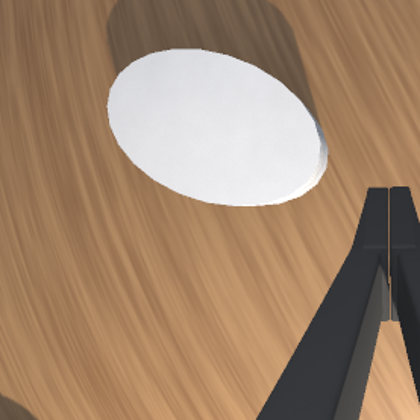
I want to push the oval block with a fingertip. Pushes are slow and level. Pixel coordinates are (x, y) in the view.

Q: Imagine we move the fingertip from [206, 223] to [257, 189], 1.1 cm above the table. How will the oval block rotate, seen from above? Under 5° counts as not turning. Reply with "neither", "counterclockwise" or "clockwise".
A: counterclockwise
